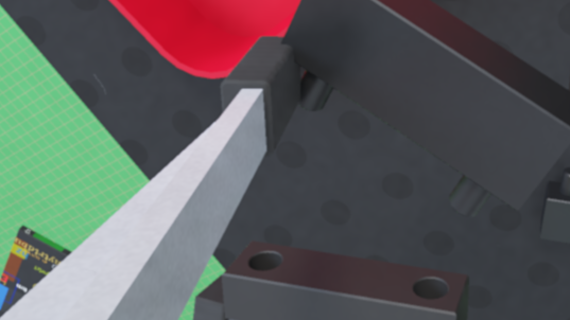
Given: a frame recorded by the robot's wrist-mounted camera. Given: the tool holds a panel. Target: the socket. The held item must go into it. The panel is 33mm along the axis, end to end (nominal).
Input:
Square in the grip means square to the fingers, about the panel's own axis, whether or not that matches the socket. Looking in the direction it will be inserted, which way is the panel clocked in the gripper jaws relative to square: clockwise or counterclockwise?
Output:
Clockwise
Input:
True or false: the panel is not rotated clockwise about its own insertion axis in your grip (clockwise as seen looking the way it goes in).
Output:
False
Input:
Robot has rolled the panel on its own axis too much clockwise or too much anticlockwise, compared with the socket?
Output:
clockwise
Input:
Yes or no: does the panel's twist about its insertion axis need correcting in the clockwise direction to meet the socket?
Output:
No
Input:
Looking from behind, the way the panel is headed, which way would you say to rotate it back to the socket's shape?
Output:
Counterclockwise.
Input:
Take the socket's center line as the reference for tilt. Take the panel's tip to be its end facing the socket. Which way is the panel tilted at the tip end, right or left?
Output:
Left
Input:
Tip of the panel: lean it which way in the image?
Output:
Right
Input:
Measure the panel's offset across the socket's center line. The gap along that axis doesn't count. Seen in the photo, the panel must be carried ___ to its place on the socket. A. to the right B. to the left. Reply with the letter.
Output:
B
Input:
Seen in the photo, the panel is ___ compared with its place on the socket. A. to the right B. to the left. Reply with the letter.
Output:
A
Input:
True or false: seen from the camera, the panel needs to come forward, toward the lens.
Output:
False
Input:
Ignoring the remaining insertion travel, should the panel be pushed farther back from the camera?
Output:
Yes.
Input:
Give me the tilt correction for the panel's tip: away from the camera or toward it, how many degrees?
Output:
Toward the camera, 16°
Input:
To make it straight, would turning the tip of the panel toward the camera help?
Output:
Yes
